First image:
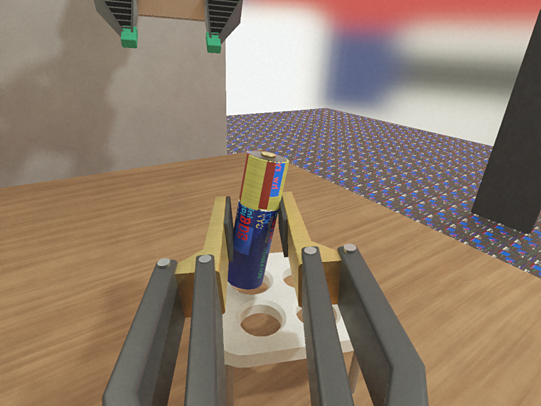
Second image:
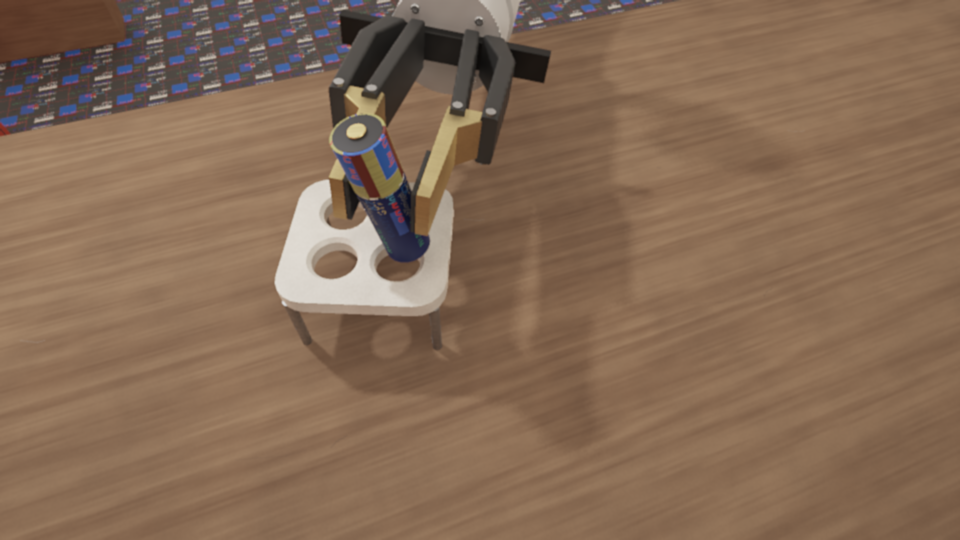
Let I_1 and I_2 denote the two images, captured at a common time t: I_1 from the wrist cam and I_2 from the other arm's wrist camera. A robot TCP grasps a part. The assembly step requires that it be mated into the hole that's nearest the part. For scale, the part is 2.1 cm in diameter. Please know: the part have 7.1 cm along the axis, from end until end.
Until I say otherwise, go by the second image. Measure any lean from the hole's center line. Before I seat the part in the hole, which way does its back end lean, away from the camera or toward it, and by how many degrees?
Toward the camera, by 2 degrees.

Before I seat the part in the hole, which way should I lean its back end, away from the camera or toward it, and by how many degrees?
Away from the camera, by 2 degrees.

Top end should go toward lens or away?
away

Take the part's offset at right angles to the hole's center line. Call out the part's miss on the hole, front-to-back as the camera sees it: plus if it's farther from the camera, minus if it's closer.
+4.1 mm

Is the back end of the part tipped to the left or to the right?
left

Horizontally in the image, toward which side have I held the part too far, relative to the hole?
The right.

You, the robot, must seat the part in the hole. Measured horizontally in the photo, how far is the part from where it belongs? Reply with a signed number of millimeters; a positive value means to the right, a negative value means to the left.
+6.4 mm

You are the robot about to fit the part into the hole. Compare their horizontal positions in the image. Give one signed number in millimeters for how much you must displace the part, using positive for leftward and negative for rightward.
+6.4 mm
